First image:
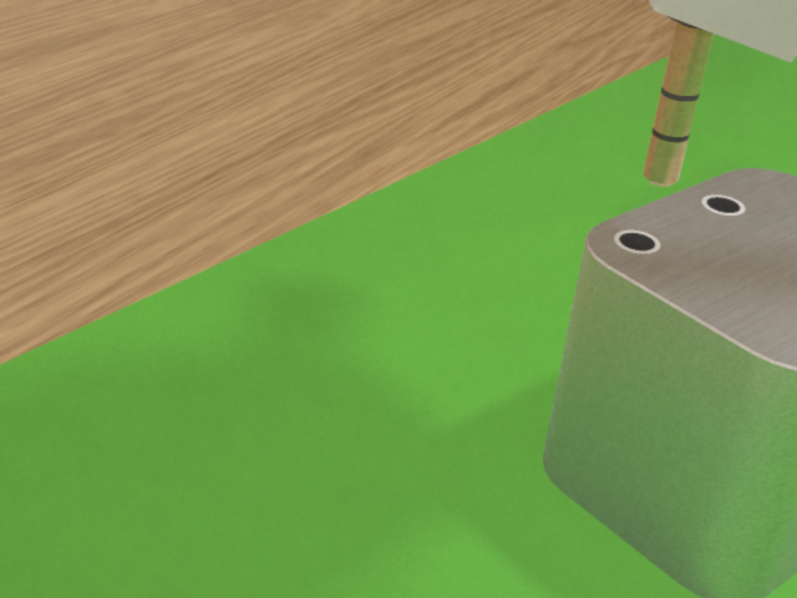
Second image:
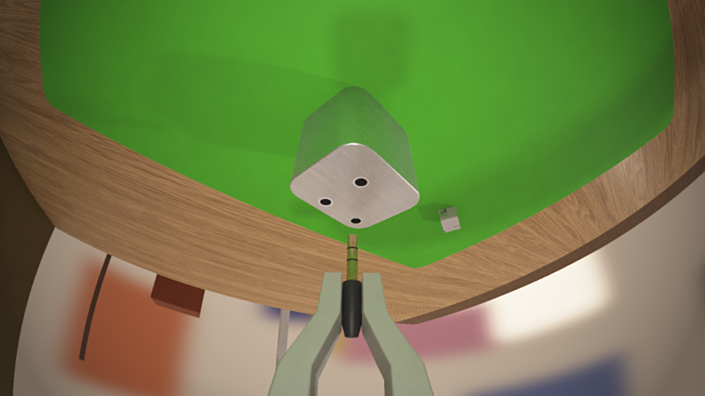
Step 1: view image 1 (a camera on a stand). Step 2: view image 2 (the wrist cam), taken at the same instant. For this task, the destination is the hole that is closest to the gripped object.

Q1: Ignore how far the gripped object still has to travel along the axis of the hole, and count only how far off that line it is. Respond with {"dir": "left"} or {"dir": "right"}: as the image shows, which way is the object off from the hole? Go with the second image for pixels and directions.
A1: {"dir": "left"}
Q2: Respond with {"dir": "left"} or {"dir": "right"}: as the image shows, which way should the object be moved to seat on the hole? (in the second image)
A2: {"dir": "right"}
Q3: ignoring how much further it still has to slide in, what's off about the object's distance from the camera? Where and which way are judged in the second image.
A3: it's too close
